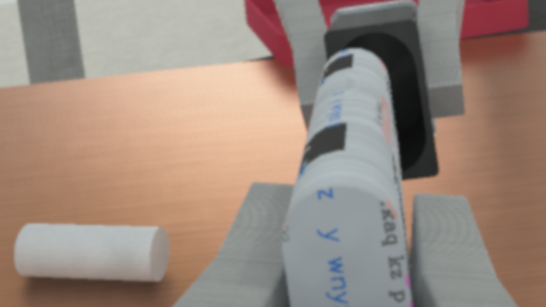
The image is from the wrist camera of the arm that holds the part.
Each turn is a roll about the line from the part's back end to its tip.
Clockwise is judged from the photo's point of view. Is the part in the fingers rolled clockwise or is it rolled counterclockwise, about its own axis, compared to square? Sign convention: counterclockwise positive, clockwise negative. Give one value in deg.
10.6
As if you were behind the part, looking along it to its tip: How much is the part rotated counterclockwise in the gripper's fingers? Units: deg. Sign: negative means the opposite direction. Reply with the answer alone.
10.6
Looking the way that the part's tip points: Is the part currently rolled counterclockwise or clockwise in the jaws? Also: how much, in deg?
Counterclockwise, 10.6 degrees
